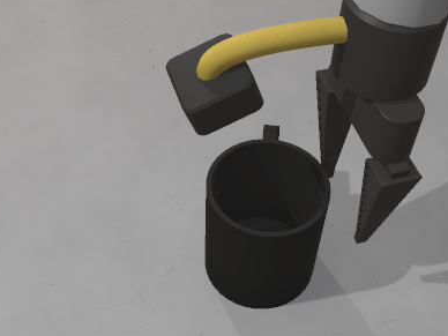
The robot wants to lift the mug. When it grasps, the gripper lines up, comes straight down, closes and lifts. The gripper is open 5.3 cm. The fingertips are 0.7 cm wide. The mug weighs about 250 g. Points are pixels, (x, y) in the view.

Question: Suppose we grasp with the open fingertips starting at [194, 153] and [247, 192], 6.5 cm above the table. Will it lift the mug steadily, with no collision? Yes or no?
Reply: Yes
